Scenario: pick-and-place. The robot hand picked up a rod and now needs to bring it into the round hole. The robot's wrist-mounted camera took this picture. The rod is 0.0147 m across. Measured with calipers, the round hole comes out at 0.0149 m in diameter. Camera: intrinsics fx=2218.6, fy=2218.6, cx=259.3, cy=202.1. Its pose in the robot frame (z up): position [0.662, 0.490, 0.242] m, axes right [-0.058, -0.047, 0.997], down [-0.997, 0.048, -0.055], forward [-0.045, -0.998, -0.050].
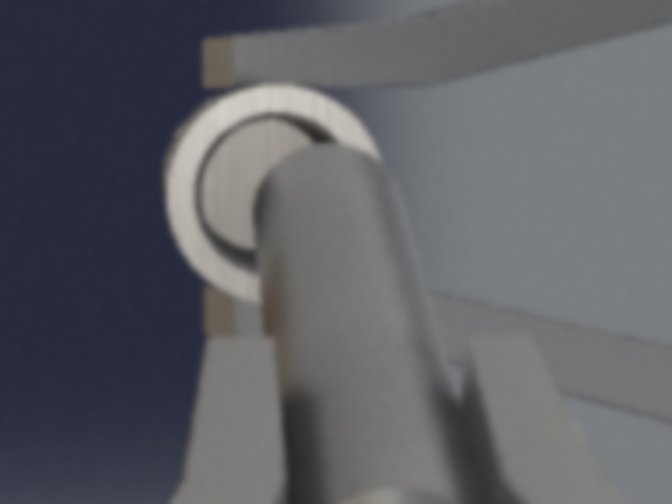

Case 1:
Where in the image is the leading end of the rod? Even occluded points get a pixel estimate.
(326, 206)

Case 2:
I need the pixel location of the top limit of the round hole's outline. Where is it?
(277, 119)

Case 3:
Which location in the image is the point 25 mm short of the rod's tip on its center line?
(345, 311)

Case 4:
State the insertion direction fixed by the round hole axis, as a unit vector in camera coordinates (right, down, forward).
[-0.05, -0.04, 1.00]

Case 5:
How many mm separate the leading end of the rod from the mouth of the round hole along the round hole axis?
Can't tell exactly from nearly end-on: probably 0 to 7 mm. A look from the side would help.

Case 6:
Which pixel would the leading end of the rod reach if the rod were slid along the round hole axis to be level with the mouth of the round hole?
(324, 205)

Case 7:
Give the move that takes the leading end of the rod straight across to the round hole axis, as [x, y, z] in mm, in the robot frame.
[1.3, 0.4, -4.6]

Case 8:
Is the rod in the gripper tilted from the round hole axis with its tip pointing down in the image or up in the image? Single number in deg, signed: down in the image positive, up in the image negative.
-19

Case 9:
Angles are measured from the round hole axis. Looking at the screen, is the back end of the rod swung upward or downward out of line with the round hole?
downward

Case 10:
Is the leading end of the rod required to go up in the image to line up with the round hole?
Yes

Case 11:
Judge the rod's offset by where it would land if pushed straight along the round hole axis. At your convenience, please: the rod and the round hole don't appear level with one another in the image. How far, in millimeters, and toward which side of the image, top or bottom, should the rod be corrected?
Toward the top, 1 mm

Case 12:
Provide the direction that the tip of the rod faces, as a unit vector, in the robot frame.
[0.32, -0.94, -0.07]

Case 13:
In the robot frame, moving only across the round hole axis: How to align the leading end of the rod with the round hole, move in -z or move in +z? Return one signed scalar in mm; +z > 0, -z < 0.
-5

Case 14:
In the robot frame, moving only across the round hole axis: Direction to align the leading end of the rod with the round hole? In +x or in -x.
+x
